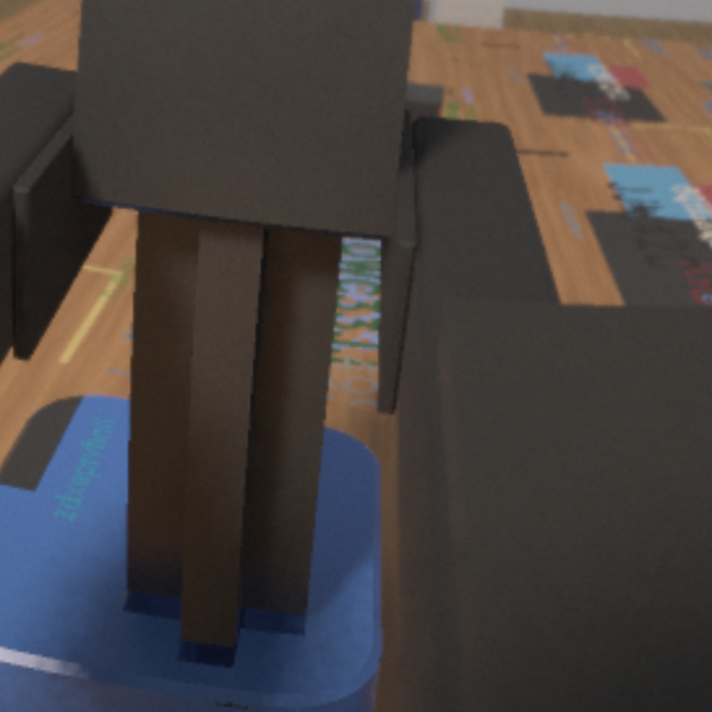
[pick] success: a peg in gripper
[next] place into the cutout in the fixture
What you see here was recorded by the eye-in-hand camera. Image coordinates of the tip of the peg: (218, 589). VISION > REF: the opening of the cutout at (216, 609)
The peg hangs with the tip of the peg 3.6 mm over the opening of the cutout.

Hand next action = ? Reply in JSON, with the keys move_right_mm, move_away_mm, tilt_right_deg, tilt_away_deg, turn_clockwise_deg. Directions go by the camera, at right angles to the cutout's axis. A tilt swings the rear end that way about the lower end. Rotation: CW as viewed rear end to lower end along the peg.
{"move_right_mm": -0.2, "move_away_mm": 0.1, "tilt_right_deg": 0, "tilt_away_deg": 0, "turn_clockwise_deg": 0}
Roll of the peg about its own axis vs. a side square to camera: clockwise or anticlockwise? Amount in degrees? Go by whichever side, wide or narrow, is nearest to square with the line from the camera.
5.2° clockwise
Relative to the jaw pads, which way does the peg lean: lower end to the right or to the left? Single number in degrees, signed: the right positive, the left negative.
0.4
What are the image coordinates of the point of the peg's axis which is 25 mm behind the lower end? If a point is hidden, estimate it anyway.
(227, 434)
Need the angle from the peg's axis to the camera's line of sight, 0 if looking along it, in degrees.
49.9
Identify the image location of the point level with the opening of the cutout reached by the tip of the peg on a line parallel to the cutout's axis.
(217, 609)
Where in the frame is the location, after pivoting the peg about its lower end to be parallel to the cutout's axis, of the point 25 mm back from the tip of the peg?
(227, 434)
